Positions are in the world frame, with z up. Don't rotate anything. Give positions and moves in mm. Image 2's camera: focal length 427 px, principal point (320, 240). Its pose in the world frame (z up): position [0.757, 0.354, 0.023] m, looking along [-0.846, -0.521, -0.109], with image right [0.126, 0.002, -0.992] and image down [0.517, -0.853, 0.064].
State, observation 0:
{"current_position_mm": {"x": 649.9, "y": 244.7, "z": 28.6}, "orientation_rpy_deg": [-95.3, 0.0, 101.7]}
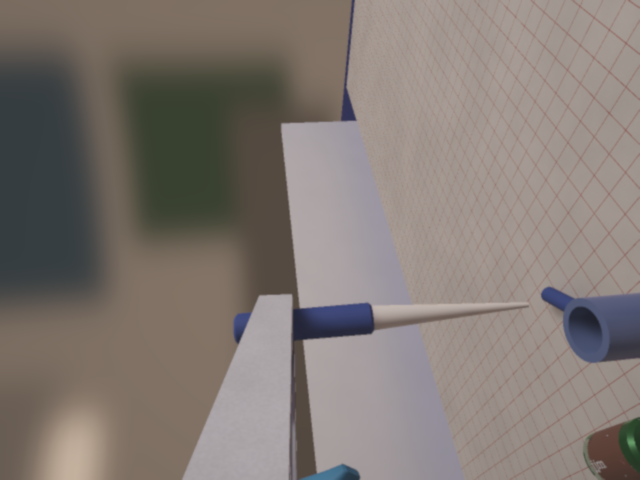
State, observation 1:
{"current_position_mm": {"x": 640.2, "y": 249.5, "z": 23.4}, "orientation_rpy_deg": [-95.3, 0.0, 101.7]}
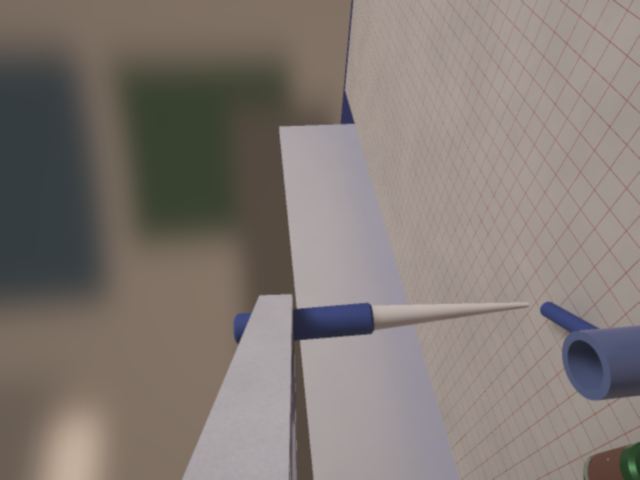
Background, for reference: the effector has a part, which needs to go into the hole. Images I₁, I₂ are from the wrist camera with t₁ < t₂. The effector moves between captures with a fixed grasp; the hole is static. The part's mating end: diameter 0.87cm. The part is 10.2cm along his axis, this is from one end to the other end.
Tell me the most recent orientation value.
[-95.3, 0.0, 101.7]
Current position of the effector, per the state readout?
{"x": 640.2, "y": 249.5, "z": 23.4}
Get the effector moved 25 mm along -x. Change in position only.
{"x": -25.0, "y": 0.0, "z": 0.0}
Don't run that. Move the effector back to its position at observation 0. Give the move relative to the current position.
{"x": 9.7, "y": -4.8, "z": 5.2}
